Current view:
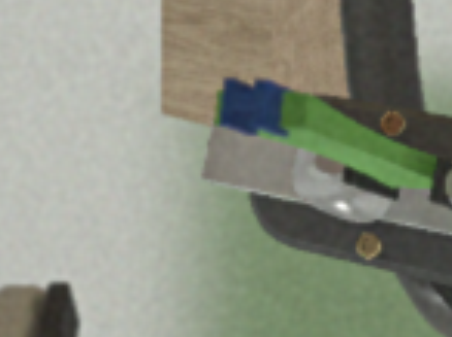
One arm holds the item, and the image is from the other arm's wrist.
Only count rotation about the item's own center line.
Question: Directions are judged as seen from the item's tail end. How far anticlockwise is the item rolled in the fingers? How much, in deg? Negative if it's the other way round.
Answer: -7.4

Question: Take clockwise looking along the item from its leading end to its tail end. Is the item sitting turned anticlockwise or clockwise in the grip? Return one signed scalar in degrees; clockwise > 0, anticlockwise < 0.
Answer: -7.4

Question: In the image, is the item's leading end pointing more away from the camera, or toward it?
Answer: toward

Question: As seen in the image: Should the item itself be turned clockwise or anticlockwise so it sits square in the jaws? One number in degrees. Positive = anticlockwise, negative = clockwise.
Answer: -7.4
